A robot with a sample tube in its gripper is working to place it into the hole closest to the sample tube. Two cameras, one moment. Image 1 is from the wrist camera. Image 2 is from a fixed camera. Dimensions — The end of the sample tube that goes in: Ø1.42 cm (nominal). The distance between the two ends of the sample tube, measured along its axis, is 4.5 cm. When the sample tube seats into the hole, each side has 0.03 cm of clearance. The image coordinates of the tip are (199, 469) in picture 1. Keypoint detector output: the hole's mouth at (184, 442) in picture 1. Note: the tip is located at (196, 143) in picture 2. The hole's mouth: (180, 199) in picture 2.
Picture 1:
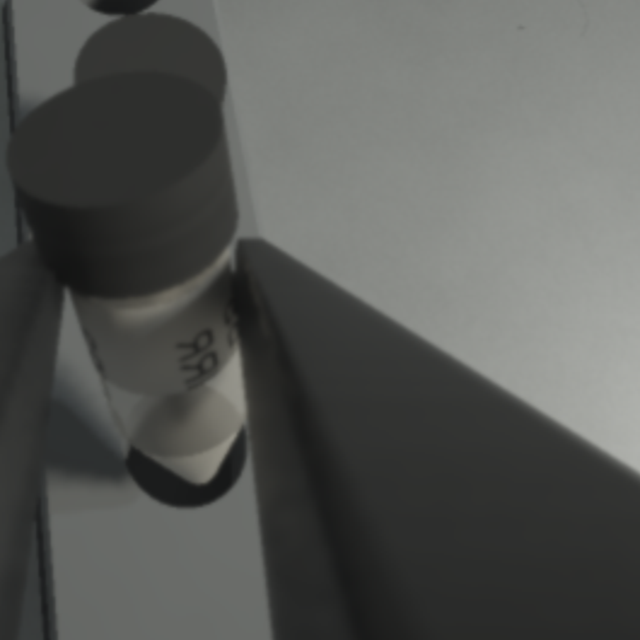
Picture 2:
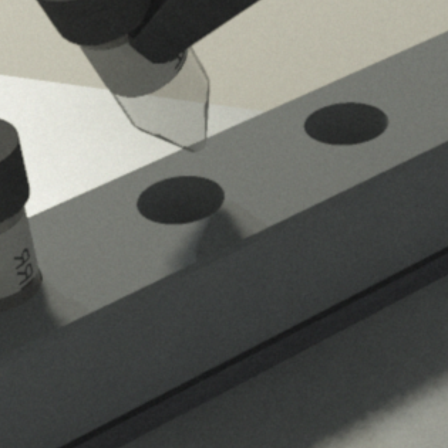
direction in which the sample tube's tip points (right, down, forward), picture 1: [0.19, 0.76, 0.62]
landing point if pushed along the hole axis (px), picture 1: (194, 482)
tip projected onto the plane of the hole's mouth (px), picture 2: (201, 188)
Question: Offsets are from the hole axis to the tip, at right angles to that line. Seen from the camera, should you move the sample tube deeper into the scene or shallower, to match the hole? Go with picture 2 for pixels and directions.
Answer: Shallower
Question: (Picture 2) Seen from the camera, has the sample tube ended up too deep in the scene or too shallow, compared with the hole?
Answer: Too deep
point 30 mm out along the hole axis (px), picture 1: (200, 374)
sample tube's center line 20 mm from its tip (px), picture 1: (168, 348)
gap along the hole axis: 9 mm
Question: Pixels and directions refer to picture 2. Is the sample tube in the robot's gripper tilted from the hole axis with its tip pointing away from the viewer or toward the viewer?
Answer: away
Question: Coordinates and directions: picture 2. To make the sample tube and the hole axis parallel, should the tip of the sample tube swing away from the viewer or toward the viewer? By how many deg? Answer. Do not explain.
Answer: toward, 20 deg
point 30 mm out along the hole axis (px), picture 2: (159, 34)
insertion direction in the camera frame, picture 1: [0.00, 0.45, 0.89]
